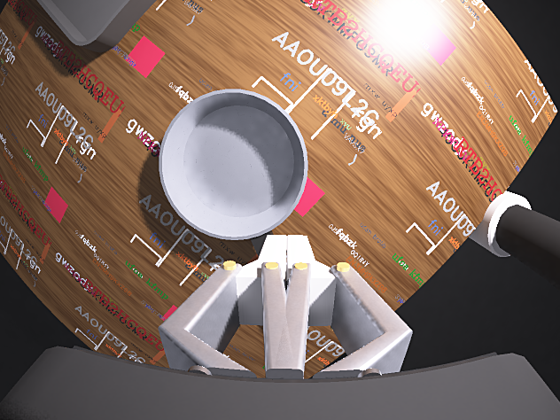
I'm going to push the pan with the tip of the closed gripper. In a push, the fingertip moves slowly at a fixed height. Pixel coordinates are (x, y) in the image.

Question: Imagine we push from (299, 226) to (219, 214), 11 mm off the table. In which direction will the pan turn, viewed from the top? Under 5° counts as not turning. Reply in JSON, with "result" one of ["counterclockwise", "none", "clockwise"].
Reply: {"result": "clockwise"}
